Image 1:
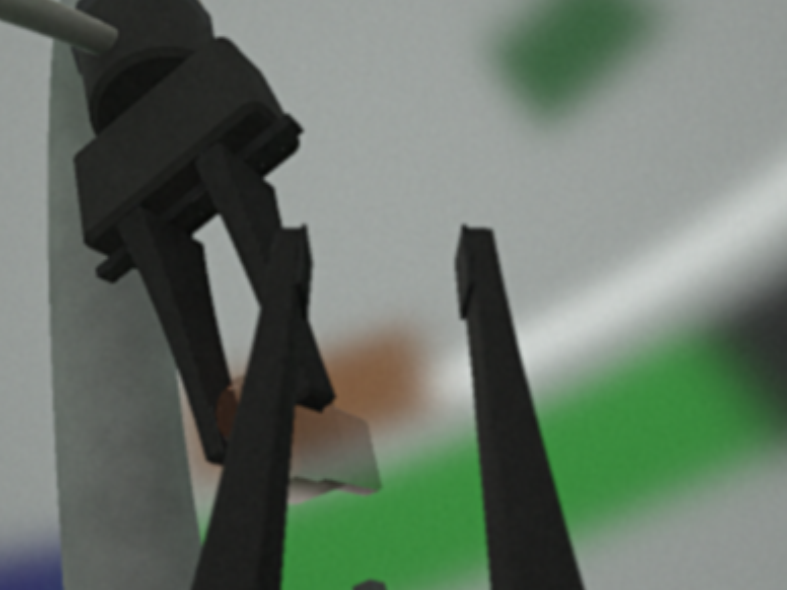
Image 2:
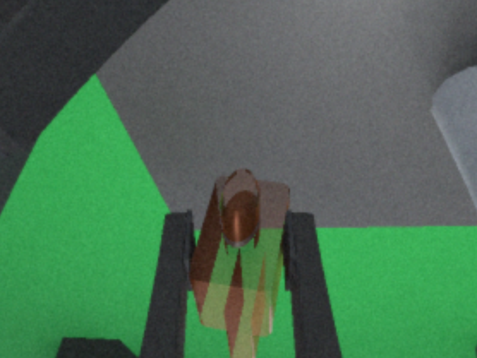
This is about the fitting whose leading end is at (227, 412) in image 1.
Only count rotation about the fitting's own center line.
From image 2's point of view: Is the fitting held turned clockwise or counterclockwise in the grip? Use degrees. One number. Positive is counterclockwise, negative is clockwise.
-12

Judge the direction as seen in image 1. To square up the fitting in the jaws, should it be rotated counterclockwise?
yes

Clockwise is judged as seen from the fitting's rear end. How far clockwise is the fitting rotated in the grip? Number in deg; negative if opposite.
-12
